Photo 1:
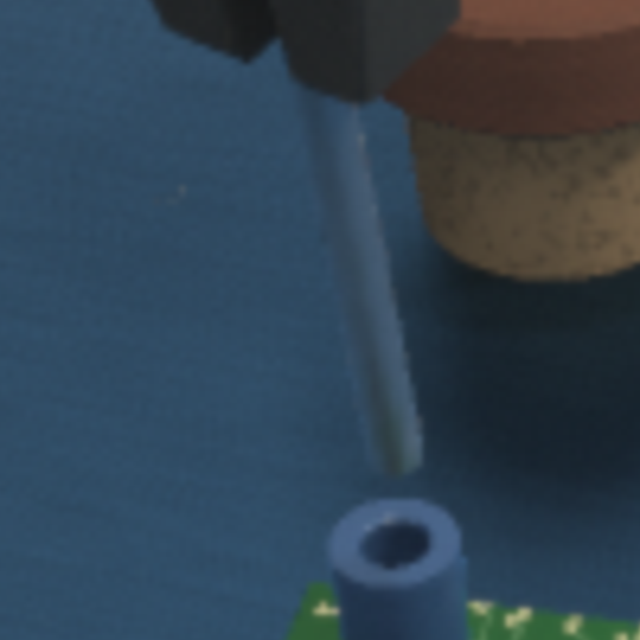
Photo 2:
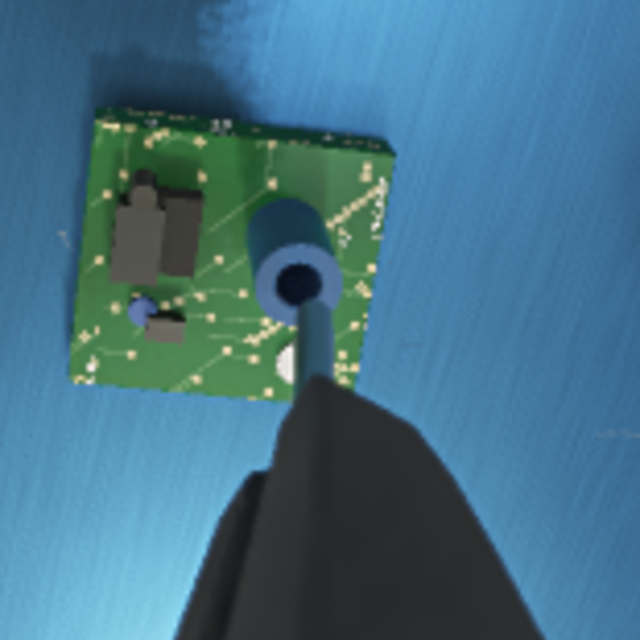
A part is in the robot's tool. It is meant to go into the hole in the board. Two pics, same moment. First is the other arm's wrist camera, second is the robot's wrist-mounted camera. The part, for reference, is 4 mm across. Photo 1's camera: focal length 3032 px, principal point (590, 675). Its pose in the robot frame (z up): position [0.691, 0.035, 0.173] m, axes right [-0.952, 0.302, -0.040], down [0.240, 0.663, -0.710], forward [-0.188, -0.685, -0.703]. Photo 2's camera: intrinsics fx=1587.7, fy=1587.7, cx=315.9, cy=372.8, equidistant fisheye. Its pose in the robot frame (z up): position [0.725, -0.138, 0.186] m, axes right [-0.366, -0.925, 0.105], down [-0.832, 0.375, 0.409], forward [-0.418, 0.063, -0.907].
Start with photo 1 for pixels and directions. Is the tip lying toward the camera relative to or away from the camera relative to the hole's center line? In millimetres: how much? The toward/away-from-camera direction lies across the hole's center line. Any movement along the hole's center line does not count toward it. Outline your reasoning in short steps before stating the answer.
Photo 1: tip at (396, 455), hole at (394, 541)
Photo 2: tip at (314, 317), hole at (299, 286)
Let g be the gap along the axis, d the offset away from photo 1's camera, and s the offset to the right in photo 1
s ≈ 0.8 mm
In photo 1 it looks 6.1 mm out along the axis: 0.74 g + 0.67 d = 6.1
In photo 2 it looks 0.7 mm across the axis (right is positive): 1.0 d - 0.05 s = 0.7
Solving: g = 7.6 mm, d = 0.7 mm
So: away, 0.7 mm
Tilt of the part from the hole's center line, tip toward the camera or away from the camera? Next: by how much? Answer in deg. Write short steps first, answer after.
Tip at (396, 455)
30 mm back along its center line: (330, 134)
If it were straight, that would be at (356, 104)
The difference has a component of 24.9 px toward the camera
At about 8.8 px/mm, that's 24.9 / 8.8 = 2.8 mm
Its rear end leans asin(2.8 / 30) = 5° that way, so its tip points away from the camera
So: away, 5 deg
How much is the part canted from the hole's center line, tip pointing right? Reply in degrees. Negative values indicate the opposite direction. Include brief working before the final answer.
Tip at (396, 455)
30 mm back along its center line: (330, 134)
If it were straight, that would be at (356, 104)
The difference has a component of 29.5 px left
At about 15.5 px/mm, that's 29.5 / 15.5 = 1.9 mm
Its rear end leans asin(1.9 / 30) = 4° that way, so its tip points right
So: +4
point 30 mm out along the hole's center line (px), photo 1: (355, 207)
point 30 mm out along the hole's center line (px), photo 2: (329, 402)
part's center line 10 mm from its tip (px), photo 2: (313, 351)
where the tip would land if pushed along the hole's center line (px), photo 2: (306, 291)
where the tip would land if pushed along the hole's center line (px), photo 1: (404, 534)
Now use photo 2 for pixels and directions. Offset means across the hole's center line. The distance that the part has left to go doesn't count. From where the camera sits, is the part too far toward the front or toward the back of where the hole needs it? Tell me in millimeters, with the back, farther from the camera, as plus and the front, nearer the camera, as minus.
+0.9 mm
